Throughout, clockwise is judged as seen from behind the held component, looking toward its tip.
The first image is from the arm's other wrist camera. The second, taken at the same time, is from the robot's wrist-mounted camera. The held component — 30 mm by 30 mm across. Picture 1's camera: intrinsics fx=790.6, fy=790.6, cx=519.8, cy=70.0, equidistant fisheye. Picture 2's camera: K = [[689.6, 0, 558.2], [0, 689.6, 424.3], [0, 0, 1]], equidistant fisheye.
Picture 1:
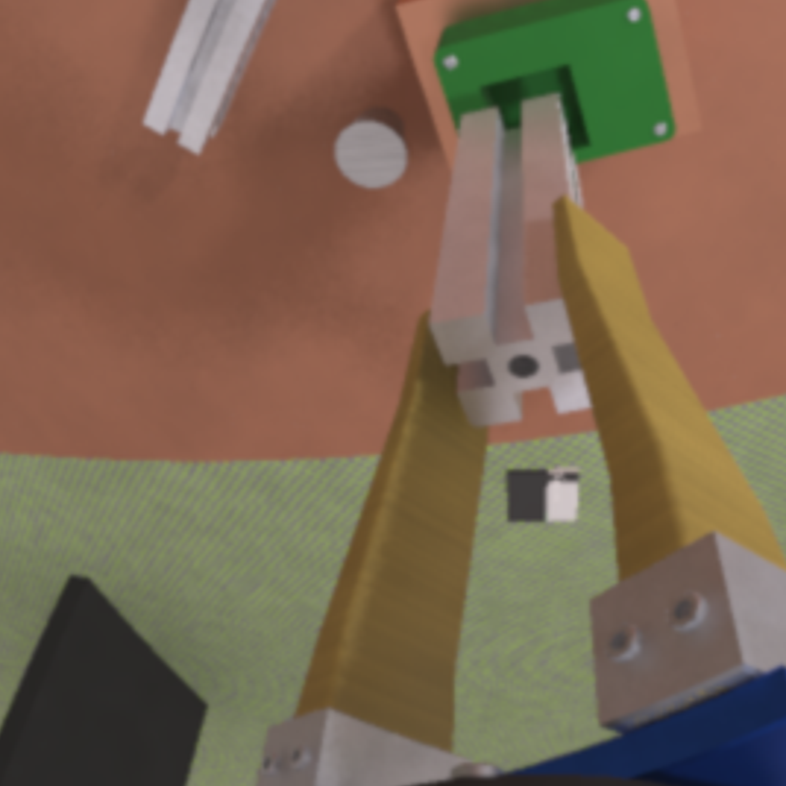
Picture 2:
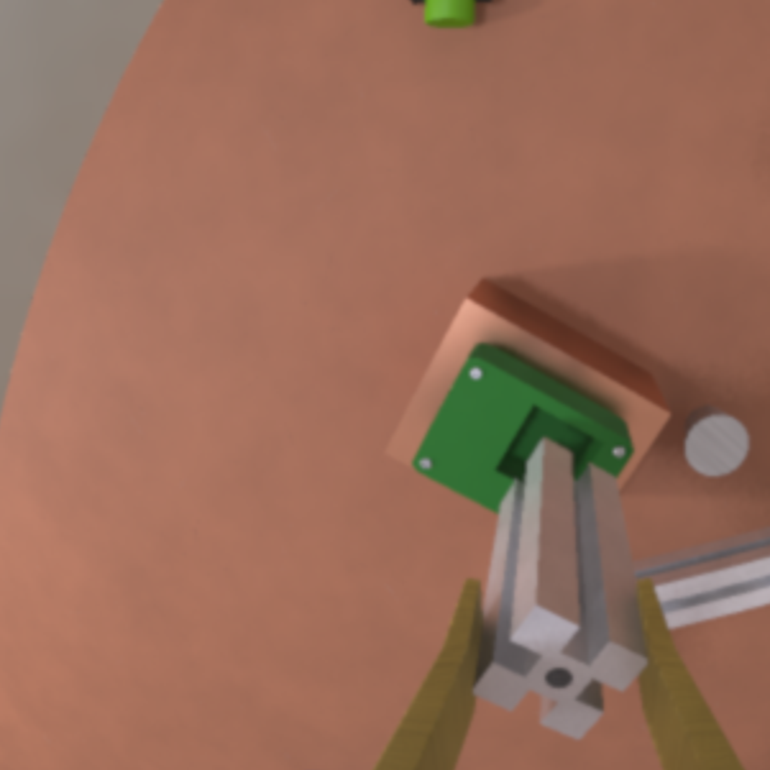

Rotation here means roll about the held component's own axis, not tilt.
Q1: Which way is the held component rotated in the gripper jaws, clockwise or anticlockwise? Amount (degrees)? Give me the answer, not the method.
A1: clockwise, 31.5°
